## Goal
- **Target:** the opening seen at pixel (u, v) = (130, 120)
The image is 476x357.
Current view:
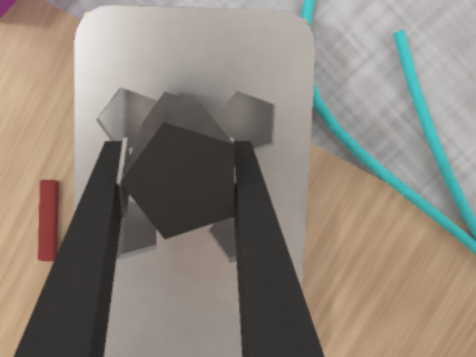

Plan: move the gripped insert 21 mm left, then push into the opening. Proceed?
Not yet. Tilt the gripped insert's tail end 3° left, pivoting on its leading end. Then make that move, and slide it straight in.
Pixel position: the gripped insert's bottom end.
(174, 122)
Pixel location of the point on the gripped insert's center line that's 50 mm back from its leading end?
(177, 138)
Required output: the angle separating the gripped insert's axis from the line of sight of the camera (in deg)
7°
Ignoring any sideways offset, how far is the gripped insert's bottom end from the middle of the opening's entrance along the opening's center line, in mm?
Can't tell exactly from nearly end-on: probably 0 to 21 mm. A look from the side would help.
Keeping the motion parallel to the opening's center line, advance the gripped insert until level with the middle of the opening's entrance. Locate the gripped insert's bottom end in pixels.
(175, 119)
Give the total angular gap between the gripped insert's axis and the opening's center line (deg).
3°
